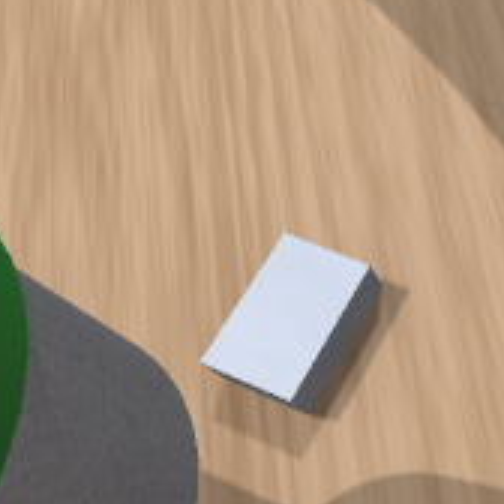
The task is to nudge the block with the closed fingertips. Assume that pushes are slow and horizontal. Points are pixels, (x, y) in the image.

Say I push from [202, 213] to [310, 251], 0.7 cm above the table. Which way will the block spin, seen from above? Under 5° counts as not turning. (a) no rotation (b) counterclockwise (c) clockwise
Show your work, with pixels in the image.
In the image, it goes mostly right.
The center of mass is at [296, 321].
The push's line passes above the center of mass.
Pushing right, above the center of mass, turns it clockwise.
Answer: c
